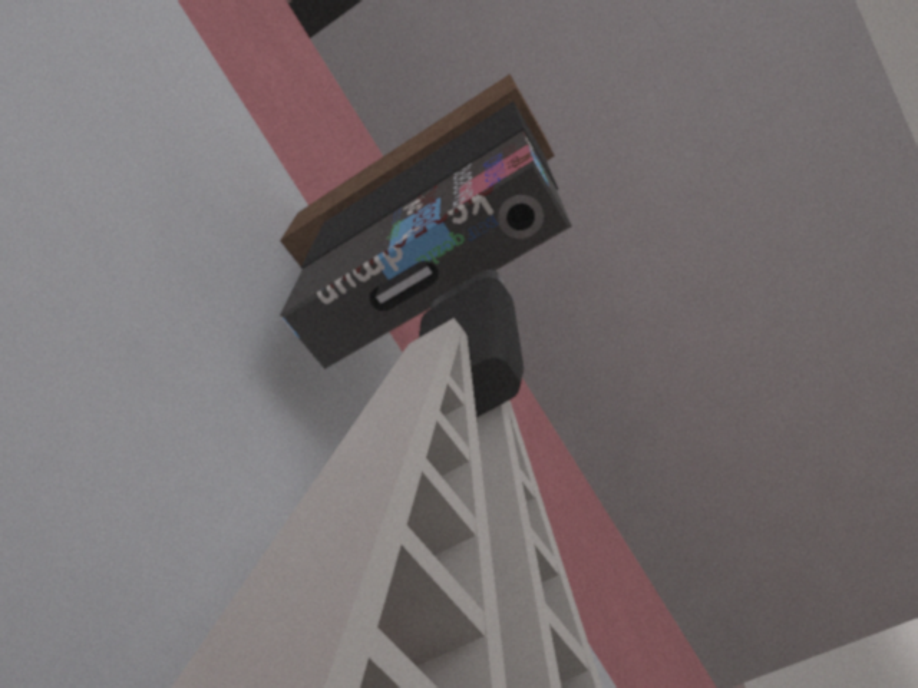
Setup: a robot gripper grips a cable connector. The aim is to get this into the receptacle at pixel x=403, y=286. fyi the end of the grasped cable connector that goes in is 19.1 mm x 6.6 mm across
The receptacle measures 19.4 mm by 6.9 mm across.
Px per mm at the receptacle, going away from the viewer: 3.7
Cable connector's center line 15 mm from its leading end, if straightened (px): (467, 324)
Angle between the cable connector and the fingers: 0 degrees
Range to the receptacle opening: 17.9 cm

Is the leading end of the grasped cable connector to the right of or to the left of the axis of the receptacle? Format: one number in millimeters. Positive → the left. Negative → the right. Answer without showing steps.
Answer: -15.2

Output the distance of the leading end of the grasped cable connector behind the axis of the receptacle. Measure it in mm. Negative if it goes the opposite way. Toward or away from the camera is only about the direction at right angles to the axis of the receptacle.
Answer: -2.5

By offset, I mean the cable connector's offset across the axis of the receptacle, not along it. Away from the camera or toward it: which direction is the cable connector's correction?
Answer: Away from the camera.
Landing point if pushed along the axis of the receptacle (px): (466, 282)

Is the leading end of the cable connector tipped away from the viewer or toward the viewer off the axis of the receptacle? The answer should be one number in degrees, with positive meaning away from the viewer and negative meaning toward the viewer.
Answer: 0
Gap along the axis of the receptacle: 8.0 mm
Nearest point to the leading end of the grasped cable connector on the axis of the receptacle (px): (401, 300)
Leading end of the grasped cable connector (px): (466, 295)

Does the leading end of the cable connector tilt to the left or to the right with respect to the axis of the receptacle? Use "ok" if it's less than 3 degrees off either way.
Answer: ok
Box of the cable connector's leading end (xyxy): [430, 269, 502, 321]
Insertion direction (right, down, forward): [0.00, -0.47, 0.88]
